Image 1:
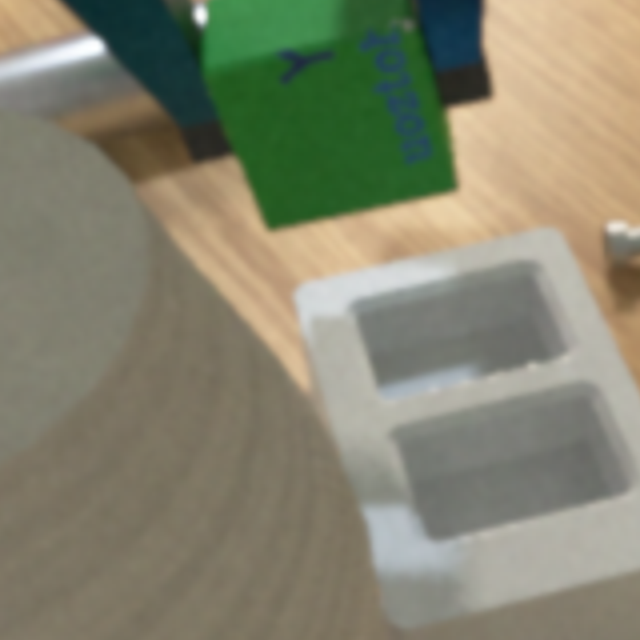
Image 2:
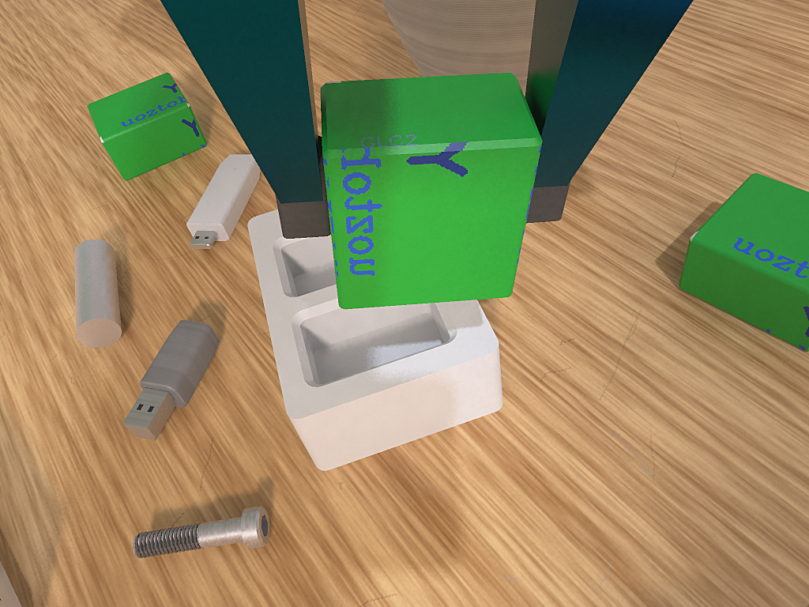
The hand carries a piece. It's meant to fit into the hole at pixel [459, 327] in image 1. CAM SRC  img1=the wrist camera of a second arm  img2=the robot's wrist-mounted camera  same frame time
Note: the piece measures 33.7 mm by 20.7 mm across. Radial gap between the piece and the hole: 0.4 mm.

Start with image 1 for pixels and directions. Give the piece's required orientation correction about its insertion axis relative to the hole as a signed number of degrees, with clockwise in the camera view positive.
-11.0°
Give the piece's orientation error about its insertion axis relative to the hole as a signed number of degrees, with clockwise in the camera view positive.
11.0°
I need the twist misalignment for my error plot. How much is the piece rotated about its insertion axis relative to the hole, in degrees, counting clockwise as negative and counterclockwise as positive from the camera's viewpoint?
-11.0°
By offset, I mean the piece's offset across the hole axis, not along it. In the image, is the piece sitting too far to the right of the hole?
No
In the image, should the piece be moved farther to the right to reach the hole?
Yes
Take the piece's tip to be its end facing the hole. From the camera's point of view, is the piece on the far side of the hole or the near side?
The far side
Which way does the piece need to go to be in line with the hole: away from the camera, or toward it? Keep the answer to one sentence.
It needs to go toward the camera.
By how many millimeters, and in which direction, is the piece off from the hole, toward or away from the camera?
11 mm away from the camera
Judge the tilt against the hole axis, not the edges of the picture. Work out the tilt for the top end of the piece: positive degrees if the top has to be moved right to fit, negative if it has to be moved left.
+9.2°
